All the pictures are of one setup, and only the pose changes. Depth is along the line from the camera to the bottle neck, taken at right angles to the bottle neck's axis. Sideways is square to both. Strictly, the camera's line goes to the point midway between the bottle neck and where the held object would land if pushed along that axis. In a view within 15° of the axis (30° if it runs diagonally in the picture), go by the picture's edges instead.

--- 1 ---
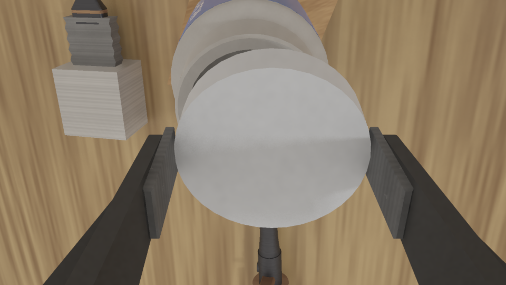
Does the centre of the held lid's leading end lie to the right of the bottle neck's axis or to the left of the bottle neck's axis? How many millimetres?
right, 5.1 mm
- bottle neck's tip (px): [251, 110]
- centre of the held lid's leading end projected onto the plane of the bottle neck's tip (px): [268, 111]
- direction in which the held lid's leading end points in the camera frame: [0.04, -0.56, 0.83]

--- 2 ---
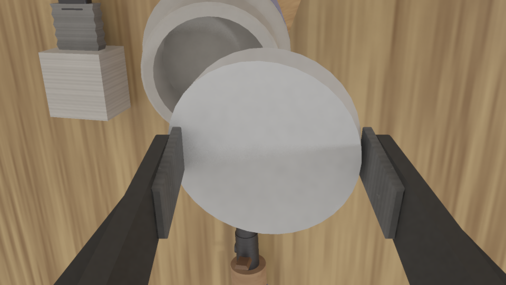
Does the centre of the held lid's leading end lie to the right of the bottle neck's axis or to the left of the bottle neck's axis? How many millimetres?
right, 17.7 mm
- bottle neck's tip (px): [211, 76]
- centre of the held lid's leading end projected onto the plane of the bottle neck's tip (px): [264, 98]
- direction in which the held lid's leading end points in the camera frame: [0.19, -0.46, 0.87]

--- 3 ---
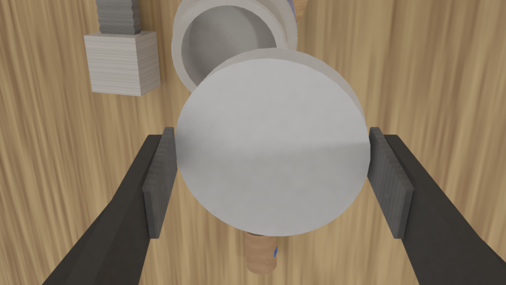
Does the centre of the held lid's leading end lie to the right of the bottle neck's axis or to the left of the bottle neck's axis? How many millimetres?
right, 19.1 mm
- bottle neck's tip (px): [229, 54]
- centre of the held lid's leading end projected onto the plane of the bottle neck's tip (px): [276, 68]
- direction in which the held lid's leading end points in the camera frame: [0.16, -0.41, 0.90]

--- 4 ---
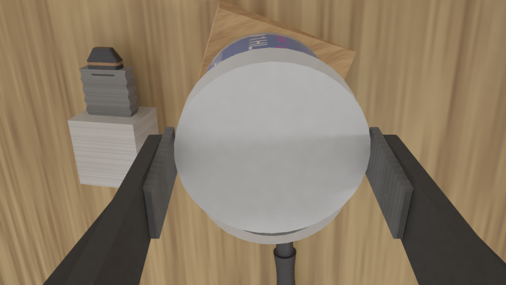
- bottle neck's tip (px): [273, 185]
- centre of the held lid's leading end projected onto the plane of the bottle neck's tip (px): [270, 134]
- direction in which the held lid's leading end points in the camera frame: [0.00, -0.47, 0.88]

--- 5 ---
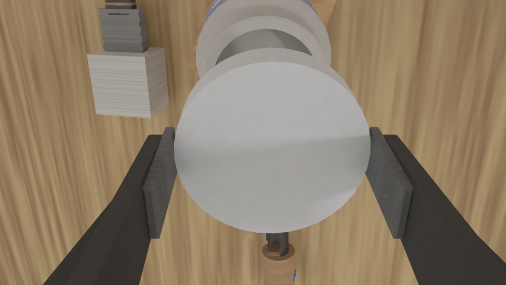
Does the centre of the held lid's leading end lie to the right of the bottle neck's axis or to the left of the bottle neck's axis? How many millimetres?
0.0 mm
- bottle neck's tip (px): [265, 81]
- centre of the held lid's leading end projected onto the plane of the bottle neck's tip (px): [265, 81]
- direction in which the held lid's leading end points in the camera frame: [0.00, -0.47, 0.88]

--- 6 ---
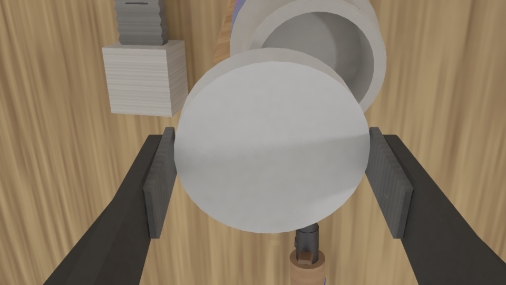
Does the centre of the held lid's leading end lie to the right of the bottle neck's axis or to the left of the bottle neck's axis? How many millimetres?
left, 17.3 mm
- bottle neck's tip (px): [314, 72]
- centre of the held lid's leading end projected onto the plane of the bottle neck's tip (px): [265, 98]
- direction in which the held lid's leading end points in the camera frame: [-0.03, -0.47, 0.88]

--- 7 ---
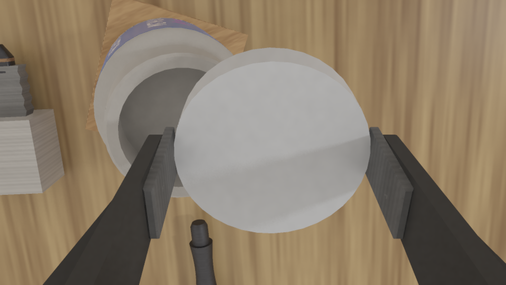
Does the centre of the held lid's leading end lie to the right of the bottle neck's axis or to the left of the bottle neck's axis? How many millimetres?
right, 20.6 mm
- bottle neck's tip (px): [183, 130]
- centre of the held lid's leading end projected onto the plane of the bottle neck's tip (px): [254, 117]
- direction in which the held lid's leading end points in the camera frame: [0.00, -0.47, 0.88]

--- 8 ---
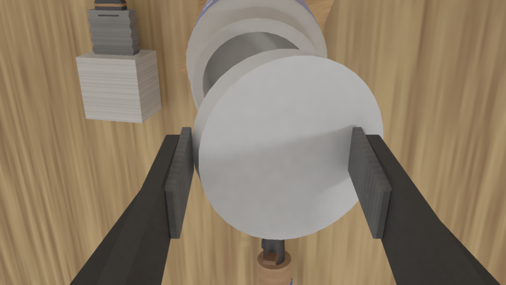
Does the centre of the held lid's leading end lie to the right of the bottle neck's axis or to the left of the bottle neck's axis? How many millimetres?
right, 5.5 mm
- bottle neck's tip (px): [257, 86]
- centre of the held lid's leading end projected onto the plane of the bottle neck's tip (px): [274, 92]
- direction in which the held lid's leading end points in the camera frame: [-0.26, -0.33, 0.91]
